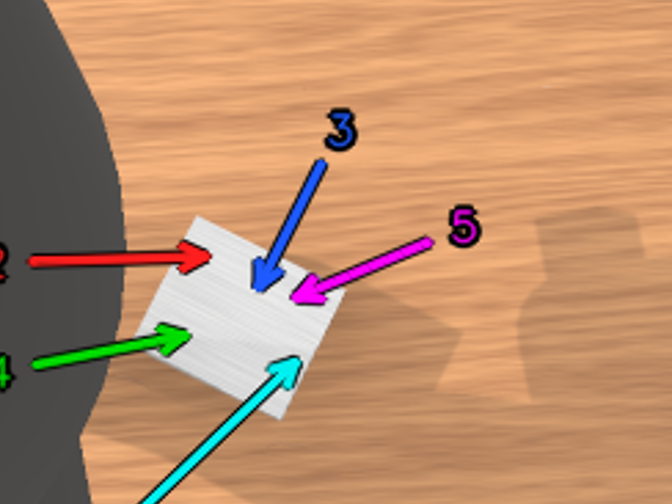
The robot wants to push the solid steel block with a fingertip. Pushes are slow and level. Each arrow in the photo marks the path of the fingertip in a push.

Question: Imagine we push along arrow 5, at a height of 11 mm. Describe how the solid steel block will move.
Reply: It slides, and turns clockwise by about 5° (seen from above).
